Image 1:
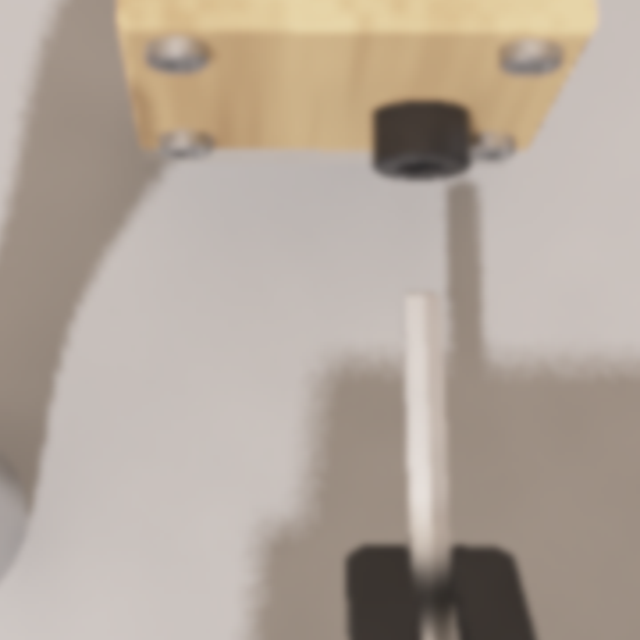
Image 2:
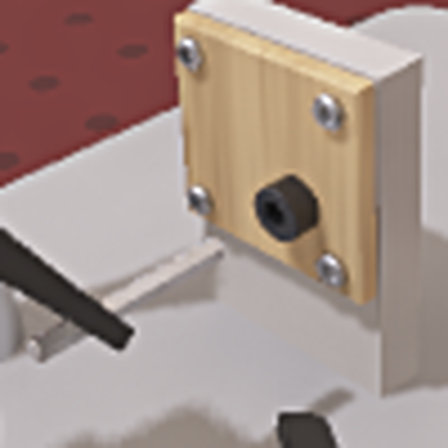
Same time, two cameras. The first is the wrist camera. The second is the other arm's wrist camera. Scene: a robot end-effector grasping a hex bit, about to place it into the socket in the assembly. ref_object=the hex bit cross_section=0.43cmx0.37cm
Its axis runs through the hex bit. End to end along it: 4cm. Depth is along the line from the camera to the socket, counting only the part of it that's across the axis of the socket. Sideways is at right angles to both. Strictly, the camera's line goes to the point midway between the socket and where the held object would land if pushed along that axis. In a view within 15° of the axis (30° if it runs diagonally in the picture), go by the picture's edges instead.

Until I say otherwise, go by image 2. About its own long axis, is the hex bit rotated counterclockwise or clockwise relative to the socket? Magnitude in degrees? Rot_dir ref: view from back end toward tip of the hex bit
Hard to tell from this view: somewhere between 10 degrees clockwise and 23 degrees counterclockwise. I'd look again from closer, or from another side.
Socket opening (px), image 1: (422, 169)
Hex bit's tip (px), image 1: (422, 294)
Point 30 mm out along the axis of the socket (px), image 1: (429, 458)
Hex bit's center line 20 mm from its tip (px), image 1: (427, 492)
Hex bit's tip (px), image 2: (217, 247)
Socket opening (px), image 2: (274, 216)
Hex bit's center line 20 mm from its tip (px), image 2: (129, 297)
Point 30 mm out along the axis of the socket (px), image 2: (146, 289)
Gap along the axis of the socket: 13.4 mm
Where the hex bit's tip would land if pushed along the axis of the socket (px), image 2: (272, 216)
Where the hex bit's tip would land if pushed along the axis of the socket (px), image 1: (419, 169)
